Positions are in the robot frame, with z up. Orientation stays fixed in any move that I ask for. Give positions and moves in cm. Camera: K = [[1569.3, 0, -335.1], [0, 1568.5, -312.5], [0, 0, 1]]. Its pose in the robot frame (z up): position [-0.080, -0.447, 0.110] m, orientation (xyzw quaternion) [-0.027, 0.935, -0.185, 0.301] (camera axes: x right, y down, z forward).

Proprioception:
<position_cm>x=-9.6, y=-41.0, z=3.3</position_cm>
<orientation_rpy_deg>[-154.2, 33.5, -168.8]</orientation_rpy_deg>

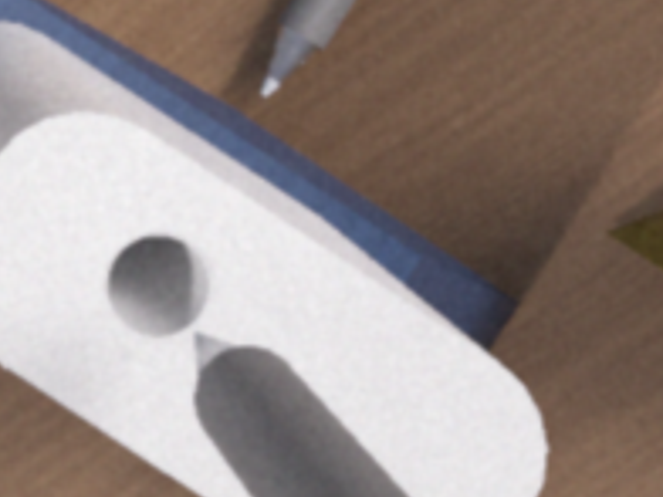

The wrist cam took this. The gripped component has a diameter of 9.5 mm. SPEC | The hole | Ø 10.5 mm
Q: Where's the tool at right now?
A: x=-9.6, y=-41.0, z=3.3
